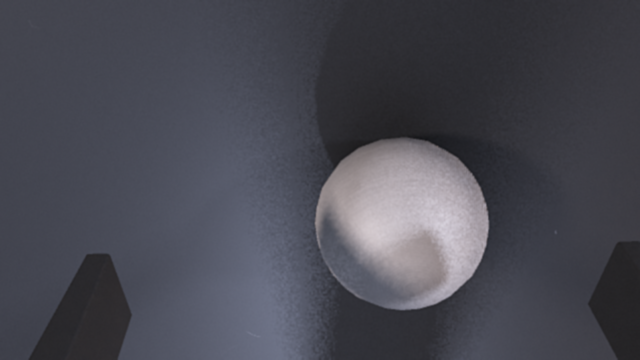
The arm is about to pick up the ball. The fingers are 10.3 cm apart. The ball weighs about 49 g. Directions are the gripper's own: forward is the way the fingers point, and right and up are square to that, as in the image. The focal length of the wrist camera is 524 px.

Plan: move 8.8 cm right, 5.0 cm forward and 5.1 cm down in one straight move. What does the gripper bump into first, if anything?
The ball

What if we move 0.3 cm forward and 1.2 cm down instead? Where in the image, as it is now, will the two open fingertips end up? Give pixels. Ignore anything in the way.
[137, 311] and [580, 300]
